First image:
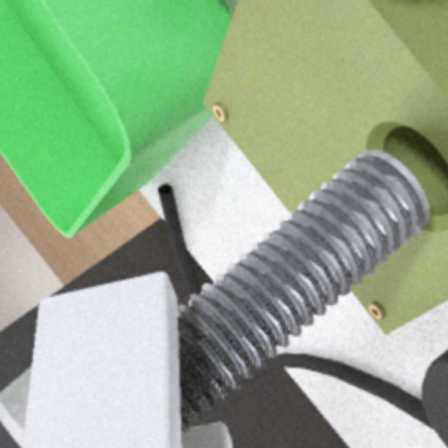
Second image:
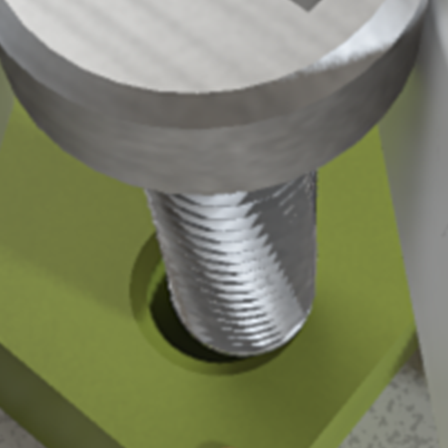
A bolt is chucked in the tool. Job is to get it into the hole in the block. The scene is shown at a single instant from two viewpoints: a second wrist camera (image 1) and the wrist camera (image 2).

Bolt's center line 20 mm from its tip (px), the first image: (302, 267)
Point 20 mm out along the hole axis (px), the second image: (228, 220)
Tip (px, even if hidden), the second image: (244, 289)
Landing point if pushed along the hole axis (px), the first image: (418, 170)
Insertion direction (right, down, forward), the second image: [-0.12, 0.43, 0.89]
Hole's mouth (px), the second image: (220, 288)
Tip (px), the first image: (395, 188)
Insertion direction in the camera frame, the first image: [0.79, -0.59, 0.17]
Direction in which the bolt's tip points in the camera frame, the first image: [0.76, -0.65, 0.10]
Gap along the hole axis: 5.2 mm
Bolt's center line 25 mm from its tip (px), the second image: (234, 197)
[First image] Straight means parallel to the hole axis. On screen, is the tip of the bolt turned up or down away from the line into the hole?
up
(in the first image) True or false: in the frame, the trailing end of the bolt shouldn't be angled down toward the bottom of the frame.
True
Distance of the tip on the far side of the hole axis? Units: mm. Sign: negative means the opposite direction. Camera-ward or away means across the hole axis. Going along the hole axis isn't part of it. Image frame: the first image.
-3.2
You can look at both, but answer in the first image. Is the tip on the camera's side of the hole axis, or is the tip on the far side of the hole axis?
Camera's side
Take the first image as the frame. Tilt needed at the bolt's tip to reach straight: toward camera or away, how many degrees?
Away, 4°
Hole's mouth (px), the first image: (410, 178)
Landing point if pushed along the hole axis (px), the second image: (242, 305)
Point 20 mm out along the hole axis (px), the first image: (319, 247)
